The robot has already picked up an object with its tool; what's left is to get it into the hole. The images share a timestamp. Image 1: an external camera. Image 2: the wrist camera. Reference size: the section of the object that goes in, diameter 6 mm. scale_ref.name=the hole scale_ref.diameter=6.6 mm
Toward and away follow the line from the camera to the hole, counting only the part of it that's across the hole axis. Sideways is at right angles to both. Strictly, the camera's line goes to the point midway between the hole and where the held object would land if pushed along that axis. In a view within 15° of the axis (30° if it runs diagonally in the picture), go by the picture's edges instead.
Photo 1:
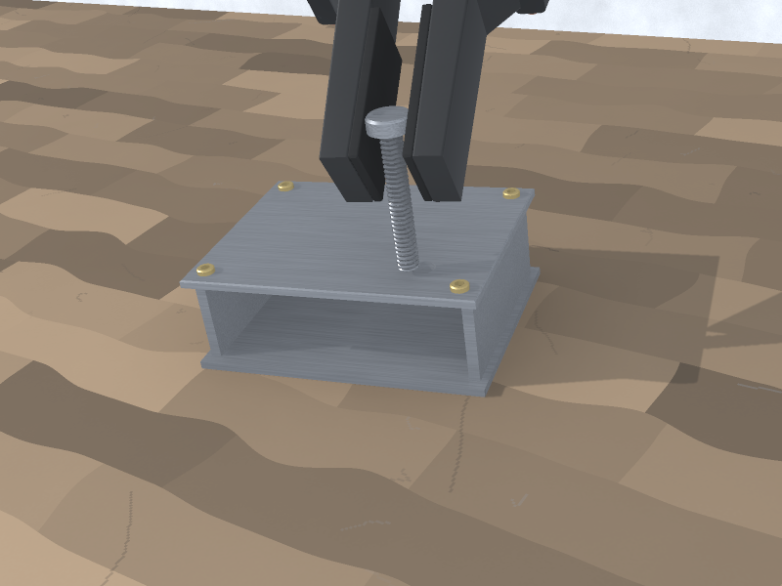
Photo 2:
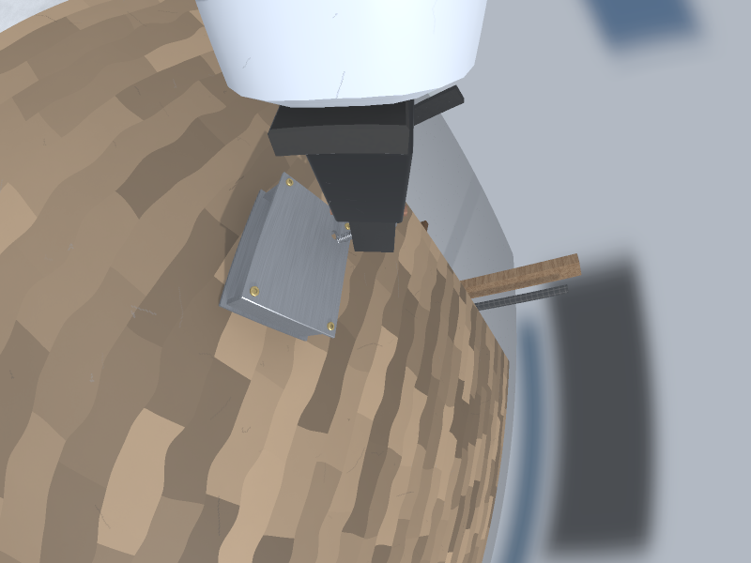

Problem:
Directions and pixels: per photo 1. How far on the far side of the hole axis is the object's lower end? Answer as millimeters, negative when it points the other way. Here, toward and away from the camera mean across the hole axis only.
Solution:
-1.8
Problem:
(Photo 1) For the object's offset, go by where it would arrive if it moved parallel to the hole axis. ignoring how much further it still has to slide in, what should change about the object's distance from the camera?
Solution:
make it farther
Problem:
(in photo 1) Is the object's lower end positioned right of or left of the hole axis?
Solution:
left
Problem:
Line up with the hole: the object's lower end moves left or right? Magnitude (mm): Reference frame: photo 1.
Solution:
right, 3.7 mm
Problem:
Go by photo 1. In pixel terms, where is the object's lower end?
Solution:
(408, 266)
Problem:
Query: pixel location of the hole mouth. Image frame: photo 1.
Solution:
(423, 267)
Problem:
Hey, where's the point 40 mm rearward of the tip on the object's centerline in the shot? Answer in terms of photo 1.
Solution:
(388, 121)
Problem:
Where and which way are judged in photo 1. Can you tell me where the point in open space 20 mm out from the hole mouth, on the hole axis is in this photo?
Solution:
(414, 198)
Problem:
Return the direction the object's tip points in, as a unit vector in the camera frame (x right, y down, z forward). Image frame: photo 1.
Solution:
[0.13, 0.86, 0.50]
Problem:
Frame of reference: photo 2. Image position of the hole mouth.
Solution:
(334, 234)
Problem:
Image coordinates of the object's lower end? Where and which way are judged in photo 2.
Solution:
(339, 239)
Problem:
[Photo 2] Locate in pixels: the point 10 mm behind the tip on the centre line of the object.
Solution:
(350, 235)
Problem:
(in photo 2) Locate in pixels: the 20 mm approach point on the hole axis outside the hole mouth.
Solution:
(357, 225)
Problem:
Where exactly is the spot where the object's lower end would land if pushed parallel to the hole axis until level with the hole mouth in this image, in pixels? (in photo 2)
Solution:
(337, 240)
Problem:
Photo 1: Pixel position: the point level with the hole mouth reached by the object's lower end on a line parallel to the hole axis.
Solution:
(409, 272)
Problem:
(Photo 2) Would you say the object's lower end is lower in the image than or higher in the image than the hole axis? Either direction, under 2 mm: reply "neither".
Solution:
lower
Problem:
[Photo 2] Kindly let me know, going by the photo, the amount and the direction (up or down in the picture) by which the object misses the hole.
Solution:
Down, 4.1 mm
